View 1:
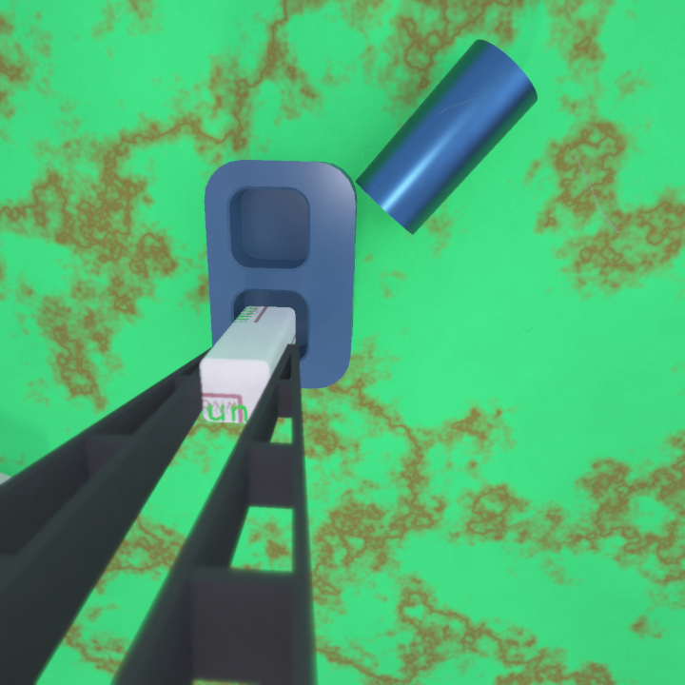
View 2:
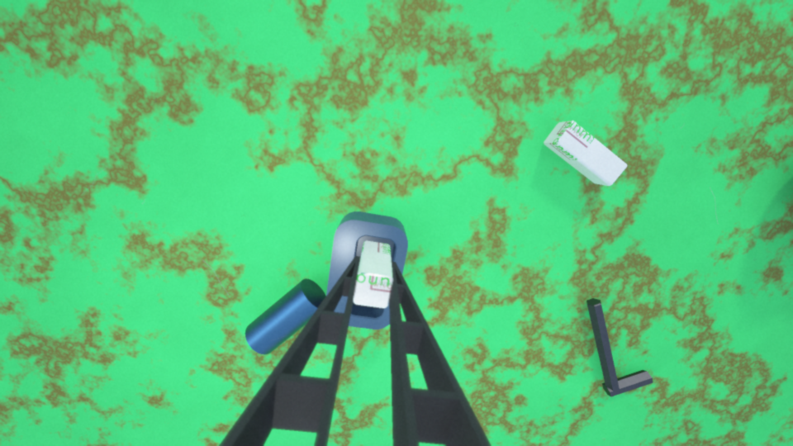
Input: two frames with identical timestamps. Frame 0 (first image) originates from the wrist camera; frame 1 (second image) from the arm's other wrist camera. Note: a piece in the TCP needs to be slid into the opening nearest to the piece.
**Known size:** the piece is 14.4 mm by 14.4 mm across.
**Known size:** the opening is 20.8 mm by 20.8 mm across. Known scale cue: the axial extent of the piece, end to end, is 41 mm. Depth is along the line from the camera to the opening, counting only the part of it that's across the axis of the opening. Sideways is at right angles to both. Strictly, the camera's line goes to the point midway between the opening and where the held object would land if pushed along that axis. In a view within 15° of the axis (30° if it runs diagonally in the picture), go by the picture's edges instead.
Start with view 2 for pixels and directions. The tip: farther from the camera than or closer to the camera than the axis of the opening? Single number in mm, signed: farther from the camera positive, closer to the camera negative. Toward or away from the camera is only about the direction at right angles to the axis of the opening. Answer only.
-1
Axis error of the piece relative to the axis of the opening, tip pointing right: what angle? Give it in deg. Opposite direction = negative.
0
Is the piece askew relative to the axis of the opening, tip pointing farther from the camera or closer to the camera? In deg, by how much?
0°
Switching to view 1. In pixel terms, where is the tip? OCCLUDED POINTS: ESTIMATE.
(270, 330)
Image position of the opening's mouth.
(270, 327)
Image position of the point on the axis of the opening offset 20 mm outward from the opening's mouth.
(255, 352)
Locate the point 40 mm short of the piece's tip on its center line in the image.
(236, 389)
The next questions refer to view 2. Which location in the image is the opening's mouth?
(374, 256)
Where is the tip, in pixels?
(375, 254)
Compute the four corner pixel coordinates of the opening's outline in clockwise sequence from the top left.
(358, 234), (397, 241), (390, 276), (352, 270)
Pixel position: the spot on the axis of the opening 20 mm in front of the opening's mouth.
(373, 271)
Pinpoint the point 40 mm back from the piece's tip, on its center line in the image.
(373, 289)
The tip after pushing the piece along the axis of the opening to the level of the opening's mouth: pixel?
(375, 254)
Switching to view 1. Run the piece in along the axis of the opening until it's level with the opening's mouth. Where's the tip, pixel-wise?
(270, 330)
